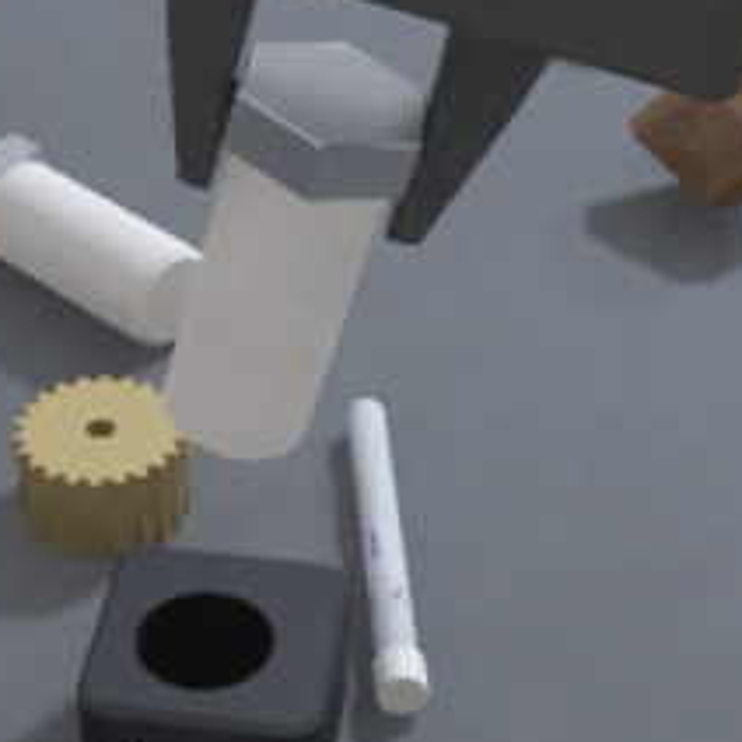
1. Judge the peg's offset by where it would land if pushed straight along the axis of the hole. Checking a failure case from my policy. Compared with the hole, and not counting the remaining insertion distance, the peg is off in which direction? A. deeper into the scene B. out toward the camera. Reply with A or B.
A
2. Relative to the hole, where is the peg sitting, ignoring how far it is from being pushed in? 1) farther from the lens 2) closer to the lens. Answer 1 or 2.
1
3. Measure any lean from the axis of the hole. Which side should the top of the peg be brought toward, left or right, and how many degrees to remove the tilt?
Left, 14.6°
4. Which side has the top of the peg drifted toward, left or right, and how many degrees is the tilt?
Right, 14.6°
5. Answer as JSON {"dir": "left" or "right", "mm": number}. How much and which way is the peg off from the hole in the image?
{"dir": "right", "mm": 7}
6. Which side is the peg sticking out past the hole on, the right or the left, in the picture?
right
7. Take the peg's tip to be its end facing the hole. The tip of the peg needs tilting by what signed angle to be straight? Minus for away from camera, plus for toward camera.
+1.5°
